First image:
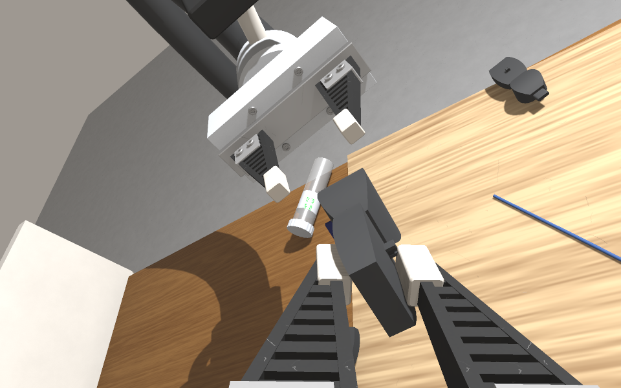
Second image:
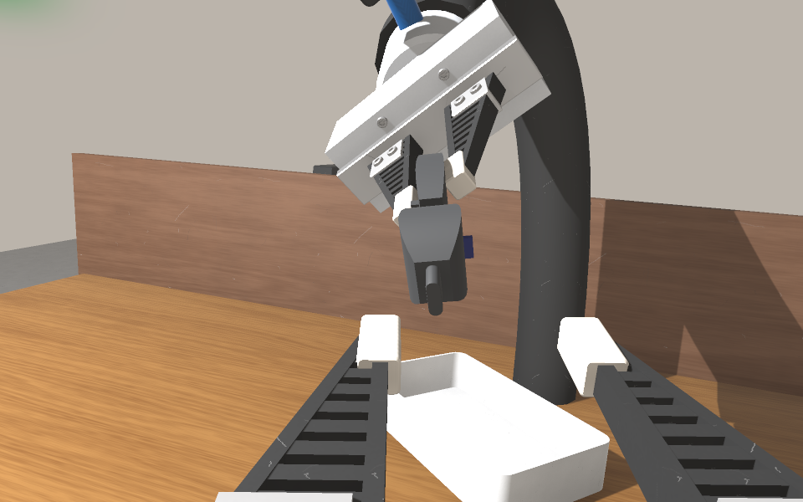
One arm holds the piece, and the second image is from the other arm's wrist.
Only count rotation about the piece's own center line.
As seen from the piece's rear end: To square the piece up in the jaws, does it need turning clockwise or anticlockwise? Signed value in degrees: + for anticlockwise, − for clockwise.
-31.6
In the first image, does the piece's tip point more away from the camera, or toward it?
Away
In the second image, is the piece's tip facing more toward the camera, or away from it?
Toward
